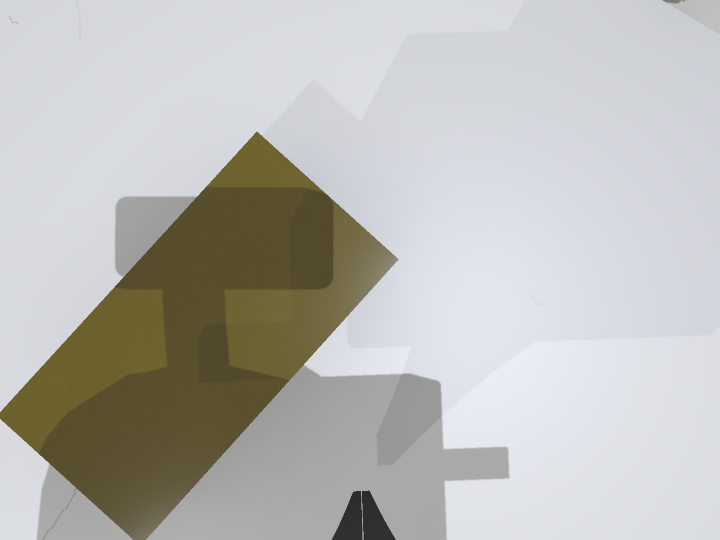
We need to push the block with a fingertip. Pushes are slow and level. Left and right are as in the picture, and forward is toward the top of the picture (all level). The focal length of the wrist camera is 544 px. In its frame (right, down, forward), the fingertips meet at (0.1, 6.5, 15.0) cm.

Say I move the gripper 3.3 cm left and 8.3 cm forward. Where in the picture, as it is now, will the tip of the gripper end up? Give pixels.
(242, 205)

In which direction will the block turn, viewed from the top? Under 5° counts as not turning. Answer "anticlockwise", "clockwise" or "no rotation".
anticlockwise

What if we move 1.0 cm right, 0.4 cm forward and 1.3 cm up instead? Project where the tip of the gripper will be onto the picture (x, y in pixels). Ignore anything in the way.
(400, 511)

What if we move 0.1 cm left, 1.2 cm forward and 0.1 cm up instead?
(358, 464)

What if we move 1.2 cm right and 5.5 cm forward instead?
(405, 306)
